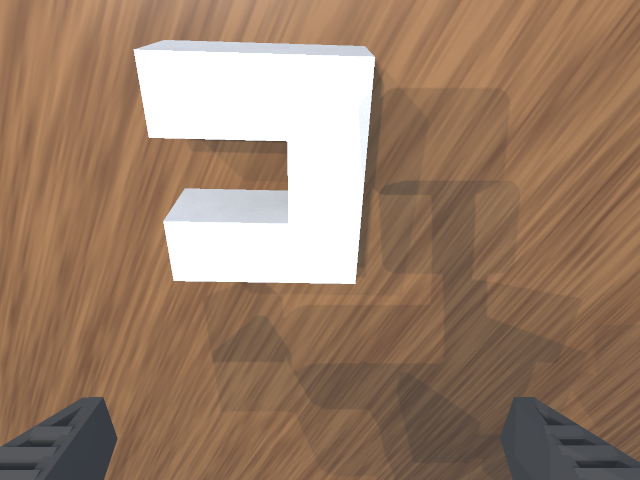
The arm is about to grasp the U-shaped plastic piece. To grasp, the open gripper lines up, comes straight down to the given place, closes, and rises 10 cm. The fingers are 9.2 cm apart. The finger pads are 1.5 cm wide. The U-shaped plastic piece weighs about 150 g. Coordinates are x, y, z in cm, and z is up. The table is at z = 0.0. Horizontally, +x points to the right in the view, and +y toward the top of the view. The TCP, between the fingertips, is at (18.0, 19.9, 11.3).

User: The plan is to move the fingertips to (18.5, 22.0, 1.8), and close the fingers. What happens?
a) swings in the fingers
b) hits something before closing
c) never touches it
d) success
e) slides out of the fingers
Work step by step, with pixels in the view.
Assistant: Open fingertips: (207, 180) and (436, 182)
Their height above the table: 1.8 cm
Way in: clear.
The fingers overlap it by 1.4 cm from their tips.
Width at the pads: 2.7 cm
Once gripped, the pads press on it head-on.
Weight: about 150 g
Center of mass: (275, 168), 2.0 cm horizontally from the middle of where it's gripped
The pads can hold that.
Answer: d

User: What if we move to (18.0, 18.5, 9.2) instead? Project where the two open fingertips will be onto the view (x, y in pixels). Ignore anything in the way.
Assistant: (153, 387) and (468, 387)

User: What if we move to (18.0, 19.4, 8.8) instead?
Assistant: (150, 355) and (469, 356)

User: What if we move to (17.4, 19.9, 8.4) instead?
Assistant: (131, 331) and (446, 332)

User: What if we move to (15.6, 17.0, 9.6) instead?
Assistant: (75, 434) and (382, 433)
